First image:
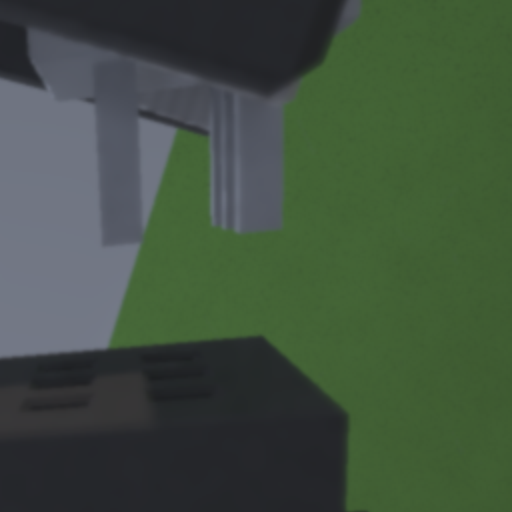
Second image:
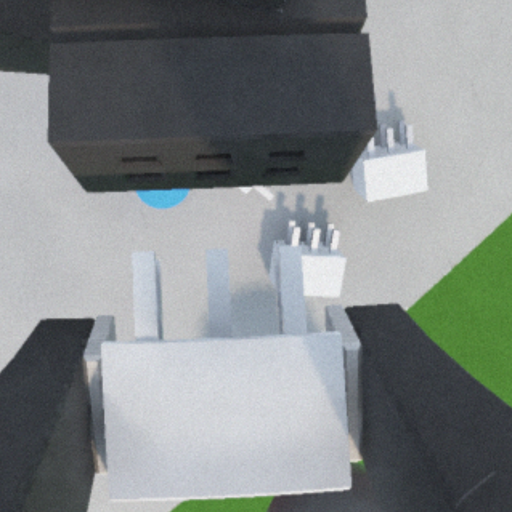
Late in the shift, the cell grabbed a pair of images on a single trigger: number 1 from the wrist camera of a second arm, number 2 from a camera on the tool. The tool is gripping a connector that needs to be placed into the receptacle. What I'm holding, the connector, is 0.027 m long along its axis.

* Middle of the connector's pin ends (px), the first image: (181, 232)
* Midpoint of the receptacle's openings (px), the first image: (119, 377)
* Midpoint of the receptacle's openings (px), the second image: (213, 167)
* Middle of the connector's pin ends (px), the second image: (216, 254)
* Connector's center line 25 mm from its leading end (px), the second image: (229, 472)
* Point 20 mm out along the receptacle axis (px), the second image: (222, 348)
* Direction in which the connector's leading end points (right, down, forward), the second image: [-0.06, -0.96, 0.26]
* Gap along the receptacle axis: 9 mm
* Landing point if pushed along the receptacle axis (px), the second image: (213, 176)
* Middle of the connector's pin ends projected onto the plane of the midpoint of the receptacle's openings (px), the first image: (185, 372)
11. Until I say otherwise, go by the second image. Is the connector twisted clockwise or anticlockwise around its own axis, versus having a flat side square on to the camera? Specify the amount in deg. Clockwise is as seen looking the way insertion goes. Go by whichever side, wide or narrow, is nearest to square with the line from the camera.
0 degrees
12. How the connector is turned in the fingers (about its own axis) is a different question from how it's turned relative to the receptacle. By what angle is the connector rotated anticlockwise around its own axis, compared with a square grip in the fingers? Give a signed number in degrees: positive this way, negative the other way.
0
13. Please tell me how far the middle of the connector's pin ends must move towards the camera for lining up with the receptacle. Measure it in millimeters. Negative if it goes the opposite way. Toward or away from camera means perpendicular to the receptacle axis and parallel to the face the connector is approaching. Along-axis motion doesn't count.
+5
